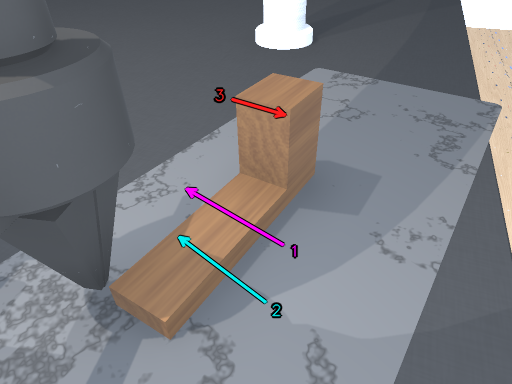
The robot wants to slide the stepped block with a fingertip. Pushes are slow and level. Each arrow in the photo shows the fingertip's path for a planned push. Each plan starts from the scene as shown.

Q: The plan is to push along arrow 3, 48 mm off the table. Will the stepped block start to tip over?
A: No

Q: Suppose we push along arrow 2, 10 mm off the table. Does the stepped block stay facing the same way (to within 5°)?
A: No
